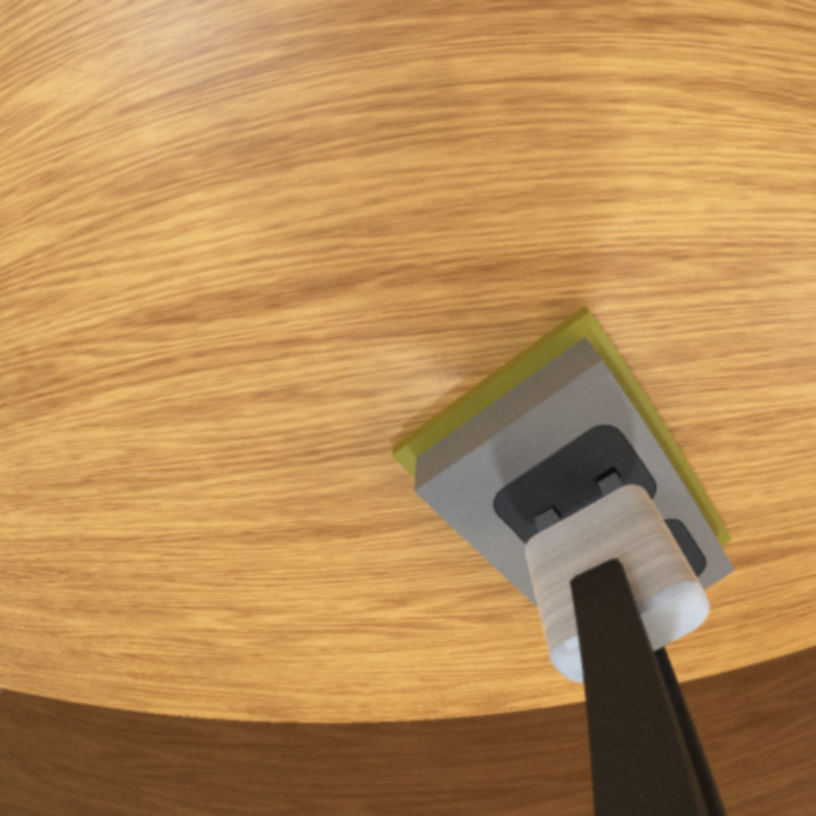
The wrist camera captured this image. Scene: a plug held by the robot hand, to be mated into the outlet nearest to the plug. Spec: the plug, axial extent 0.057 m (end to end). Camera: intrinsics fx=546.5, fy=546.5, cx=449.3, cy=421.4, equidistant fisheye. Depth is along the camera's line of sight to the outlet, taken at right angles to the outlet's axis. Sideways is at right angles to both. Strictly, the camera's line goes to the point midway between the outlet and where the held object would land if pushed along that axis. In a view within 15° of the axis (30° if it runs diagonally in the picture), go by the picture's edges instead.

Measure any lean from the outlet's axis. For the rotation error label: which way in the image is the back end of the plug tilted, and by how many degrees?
Right, 1.7°
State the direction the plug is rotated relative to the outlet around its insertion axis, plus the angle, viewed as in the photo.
clockwise, 6.0°
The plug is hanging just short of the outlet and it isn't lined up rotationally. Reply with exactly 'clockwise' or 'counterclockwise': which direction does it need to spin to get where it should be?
counterclockwise
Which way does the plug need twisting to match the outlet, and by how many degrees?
Counterclockwise, 6.0°
